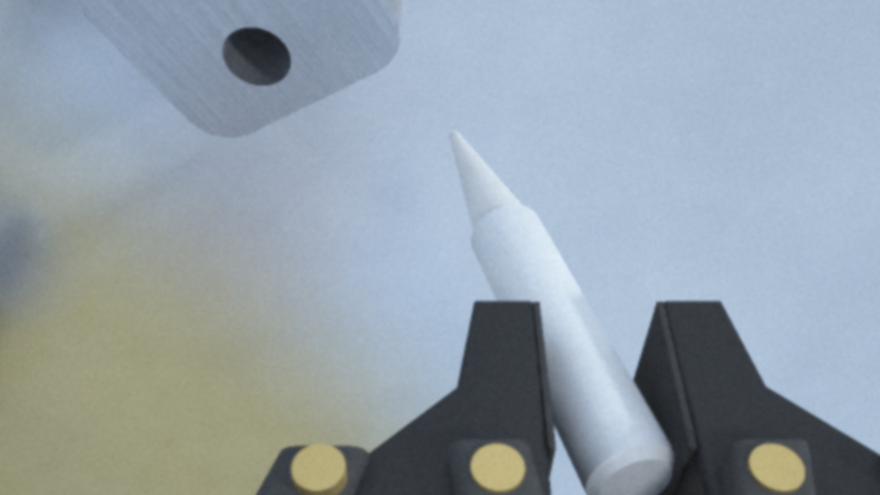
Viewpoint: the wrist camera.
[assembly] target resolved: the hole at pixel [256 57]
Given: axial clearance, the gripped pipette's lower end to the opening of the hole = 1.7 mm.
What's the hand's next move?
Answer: Tilt the gripped pipette's tail end 14 degrees to the left and 12 degrees away from the viewer, pivoting on its leading end. Move the gripped pipette 29.8 mm to the left and 6.8 mm toward the viewer. Then guide it straight in.
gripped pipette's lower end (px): [454, 135]
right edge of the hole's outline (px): [291, 63]
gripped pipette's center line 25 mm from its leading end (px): [504, 232]
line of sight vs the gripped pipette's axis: 34 degrees
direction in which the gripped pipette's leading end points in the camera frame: [-0.24, -0.66, 0.71]
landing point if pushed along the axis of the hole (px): [454, 128]
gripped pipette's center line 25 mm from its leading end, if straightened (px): [450, 258]
